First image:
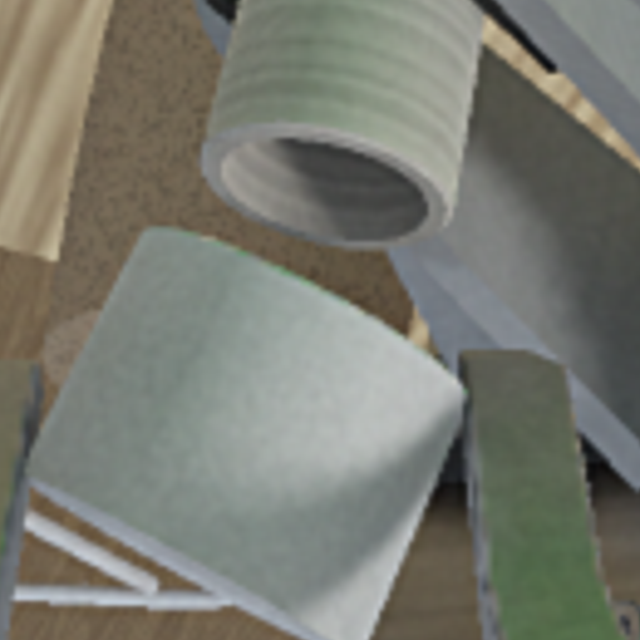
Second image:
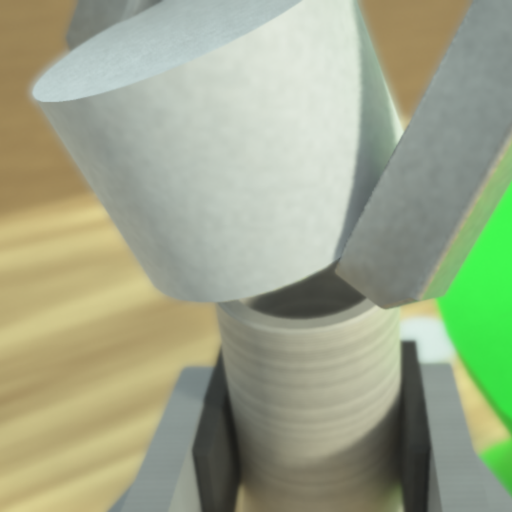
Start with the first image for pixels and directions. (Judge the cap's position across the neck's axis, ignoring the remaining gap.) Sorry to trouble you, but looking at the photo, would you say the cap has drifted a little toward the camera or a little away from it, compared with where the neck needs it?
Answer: away
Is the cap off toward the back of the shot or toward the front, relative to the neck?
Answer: Toward the back
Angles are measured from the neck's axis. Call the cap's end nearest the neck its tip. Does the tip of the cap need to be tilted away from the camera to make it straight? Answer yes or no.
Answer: yes
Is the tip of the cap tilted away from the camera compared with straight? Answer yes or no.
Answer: no
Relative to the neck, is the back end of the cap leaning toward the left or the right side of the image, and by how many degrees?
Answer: Toward the left side, 14 degrees
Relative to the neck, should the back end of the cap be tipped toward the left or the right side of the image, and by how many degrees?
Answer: Toward the right side, 14 degrees
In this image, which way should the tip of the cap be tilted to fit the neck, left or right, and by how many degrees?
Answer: Left, 14 degrees
